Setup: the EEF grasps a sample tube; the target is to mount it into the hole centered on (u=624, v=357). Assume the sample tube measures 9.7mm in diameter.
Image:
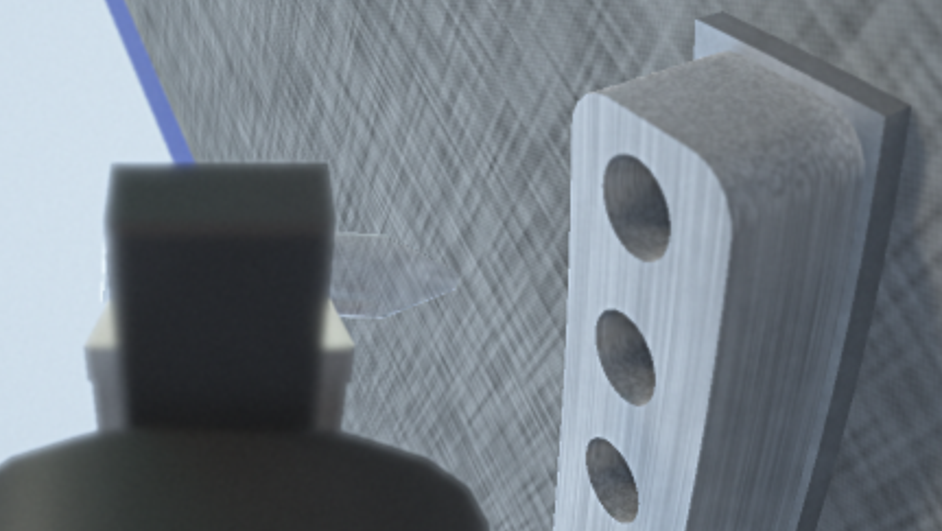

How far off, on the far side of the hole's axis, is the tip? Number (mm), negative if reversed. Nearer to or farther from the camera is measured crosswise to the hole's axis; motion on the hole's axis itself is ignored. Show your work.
Tip at (454, 279), hole at (624, 357)
Gap along the axis ≈ 17.5 mm
Pushed straight in, it lands at (575, 235)
Its miss has a component of 1.8 px to the far side
Scale that way ≈ 3.97 px/mm
Offset = 1.8 / 3.97 = 0.5 mm
Final answer: 0.5

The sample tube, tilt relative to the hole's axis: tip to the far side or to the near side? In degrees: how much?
near side, 1°

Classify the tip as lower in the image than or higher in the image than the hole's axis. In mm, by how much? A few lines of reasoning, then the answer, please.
Tip at (454, 279), hole at (624, 357)
Gap along the axis ≈ 17.5 mm
Pushed straight in, it lands at (575, 235)
Its miss has a component of 132.4 px toward the top of the picture
Scale that way ≈ 8.1 px/mm
Offset = 132.4 / 8.1 = 16.3 mm
Final answer: higher, 16.3 mm

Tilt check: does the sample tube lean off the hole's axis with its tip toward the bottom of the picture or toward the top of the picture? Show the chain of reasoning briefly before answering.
Tip at (454, 279)
30 mm back along its center line: (201, 267)
If it were straight, that would be at (216, 362)
The difference has a component of 94.8 px toward the top of the picture
At about 8.89 px/mm, that's 94.8 / 8.89 = 10.7 mm
Its tail end leans asin(10.7 / 30) = 21° that way, so its tip points toward the bottom of the picture
Final answer: down
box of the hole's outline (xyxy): [595, 309, 655, 406]
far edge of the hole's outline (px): (601, 364)
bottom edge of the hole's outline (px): (641, 405)
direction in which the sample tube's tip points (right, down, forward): [0.99, 0.06, 0.10]
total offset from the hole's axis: 16.4 mm
